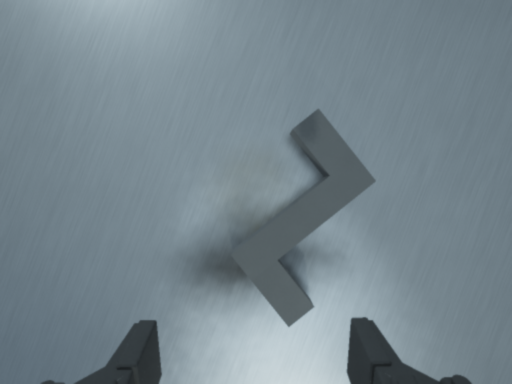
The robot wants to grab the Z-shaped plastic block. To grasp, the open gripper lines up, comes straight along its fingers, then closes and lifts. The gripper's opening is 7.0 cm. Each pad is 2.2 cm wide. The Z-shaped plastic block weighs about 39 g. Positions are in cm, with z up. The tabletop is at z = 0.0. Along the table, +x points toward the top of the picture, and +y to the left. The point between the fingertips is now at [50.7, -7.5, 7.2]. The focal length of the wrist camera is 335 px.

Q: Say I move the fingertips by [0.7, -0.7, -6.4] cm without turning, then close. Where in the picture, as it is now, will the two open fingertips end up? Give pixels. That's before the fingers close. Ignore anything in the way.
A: [204, 281] and [328, 280]

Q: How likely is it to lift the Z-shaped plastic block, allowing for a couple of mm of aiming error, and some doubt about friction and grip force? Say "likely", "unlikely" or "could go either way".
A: likely
